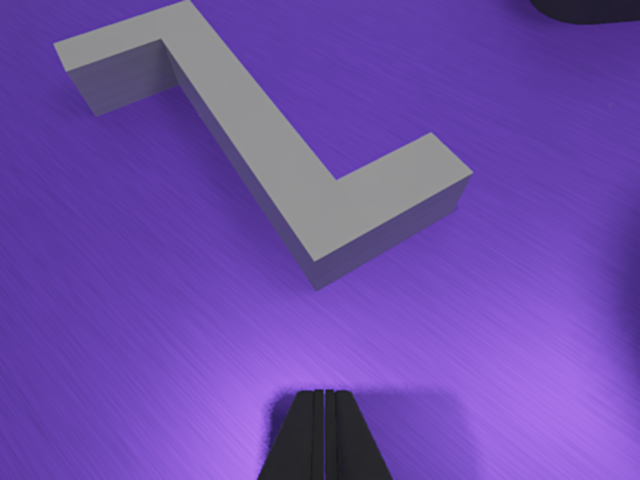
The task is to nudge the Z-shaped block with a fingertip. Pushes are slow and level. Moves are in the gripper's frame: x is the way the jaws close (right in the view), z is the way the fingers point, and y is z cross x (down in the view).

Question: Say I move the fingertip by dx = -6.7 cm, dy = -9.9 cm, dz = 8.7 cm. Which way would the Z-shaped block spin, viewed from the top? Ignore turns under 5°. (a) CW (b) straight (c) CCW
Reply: b
